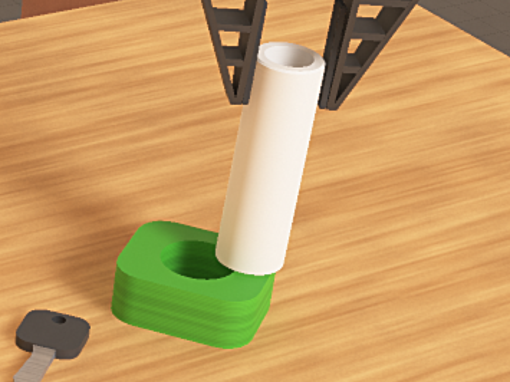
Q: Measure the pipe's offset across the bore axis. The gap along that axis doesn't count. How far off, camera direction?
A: 4.8 mm too far from the camera.
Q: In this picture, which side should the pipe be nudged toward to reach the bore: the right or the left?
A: It should be nudged toward the left.
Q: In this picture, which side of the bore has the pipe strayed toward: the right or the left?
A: It has strayed toward the right.
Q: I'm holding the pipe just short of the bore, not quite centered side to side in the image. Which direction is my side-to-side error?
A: Rightward.
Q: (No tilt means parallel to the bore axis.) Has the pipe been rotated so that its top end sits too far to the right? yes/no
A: yes
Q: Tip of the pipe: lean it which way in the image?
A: Right
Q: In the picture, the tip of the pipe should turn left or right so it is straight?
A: right
